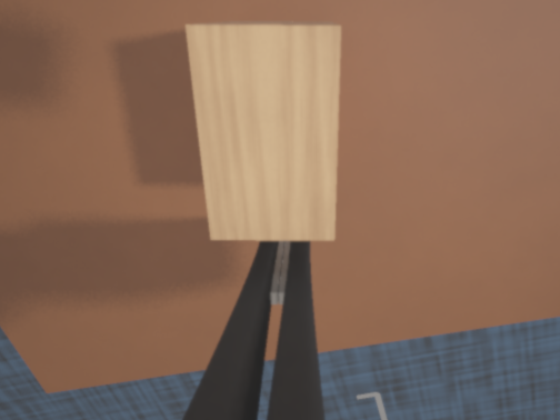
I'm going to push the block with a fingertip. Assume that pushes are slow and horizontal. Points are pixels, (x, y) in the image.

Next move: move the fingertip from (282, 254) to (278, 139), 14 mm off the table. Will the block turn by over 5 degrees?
No.

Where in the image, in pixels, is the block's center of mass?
(278, 117)

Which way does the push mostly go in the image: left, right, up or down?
up
